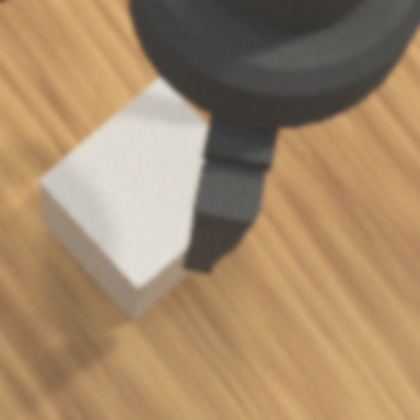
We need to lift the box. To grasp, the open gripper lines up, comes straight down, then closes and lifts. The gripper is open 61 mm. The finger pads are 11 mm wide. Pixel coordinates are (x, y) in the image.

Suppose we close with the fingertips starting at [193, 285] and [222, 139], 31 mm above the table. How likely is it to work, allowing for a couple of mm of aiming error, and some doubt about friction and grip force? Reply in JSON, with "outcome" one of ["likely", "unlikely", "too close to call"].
{"outcome": "unlikely"}
